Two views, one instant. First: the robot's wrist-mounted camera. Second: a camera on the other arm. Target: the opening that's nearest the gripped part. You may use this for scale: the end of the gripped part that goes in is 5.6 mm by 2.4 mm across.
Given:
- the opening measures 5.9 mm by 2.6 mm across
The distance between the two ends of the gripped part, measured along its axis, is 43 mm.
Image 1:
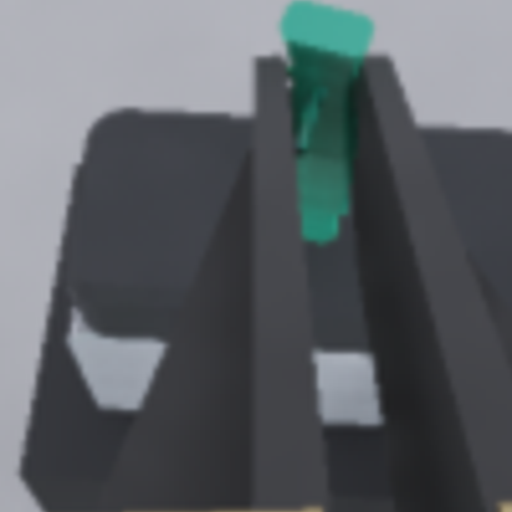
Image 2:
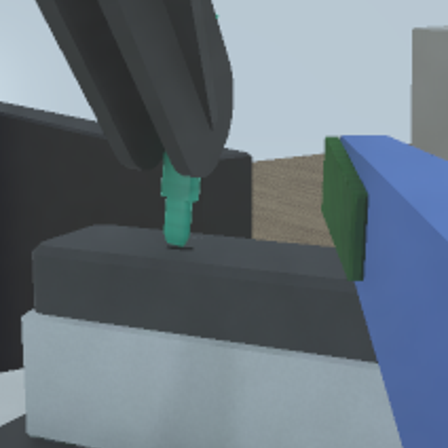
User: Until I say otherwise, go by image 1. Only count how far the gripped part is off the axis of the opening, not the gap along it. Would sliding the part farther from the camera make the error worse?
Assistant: No
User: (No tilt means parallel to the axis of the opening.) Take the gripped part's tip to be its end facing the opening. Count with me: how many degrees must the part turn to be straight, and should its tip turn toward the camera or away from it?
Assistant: 3 degrees, away from the camera.
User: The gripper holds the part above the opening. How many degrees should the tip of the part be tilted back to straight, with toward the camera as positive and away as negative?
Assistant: -3°
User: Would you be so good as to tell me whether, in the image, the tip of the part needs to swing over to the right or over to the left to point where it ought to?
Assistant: It needs to swing 5° over to the right.
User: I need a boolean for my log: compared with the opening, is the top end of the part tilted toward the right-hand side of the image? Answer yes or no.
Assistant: yes
